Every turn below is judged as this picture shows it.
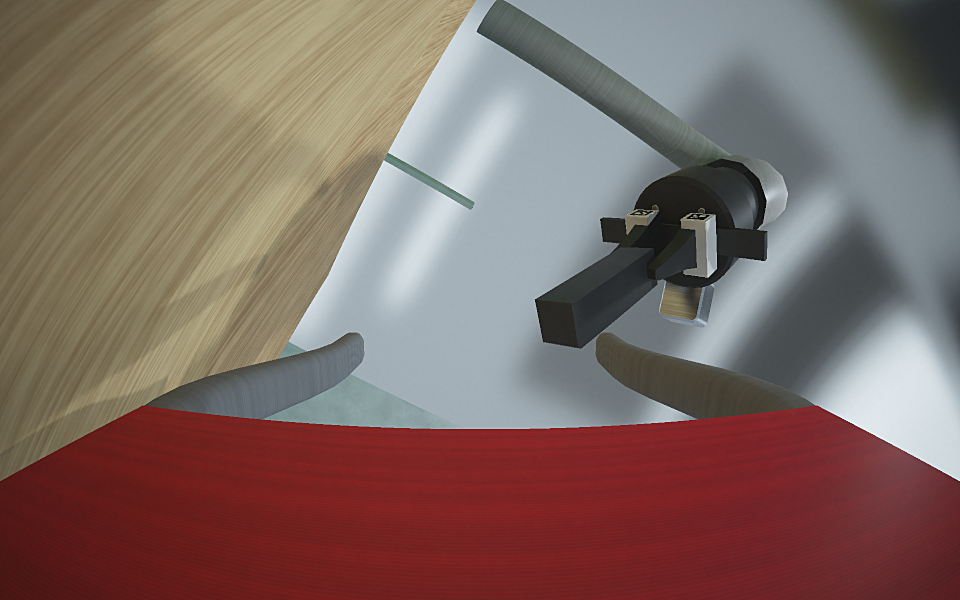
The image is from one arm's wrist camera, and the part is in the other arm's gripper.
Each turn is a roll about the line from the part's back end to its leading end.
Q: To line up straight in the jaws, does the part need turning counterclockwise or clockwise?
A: clockwise
